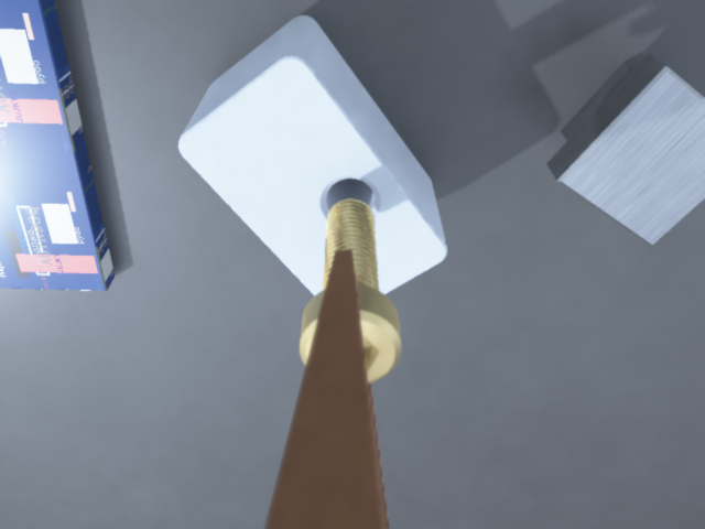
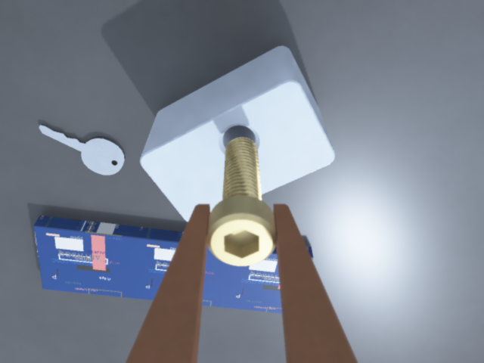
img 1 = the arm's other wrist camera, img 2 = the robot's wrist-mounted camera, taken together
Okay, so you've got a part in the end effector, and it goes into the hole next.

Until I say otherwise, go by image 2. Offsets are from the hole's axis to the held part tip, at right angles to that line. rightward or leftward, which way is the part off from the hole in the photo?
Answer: rightward
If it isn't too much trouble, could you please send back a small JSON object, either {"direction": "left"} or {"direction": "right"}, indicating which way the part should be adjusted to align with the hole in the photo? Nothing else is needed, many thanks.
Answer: {"direction": "left"}
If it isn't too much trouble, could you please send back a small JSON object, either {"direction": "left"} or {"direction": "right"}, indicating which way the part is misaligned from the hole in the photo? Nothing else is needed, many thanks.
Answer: {"direction": "right"}
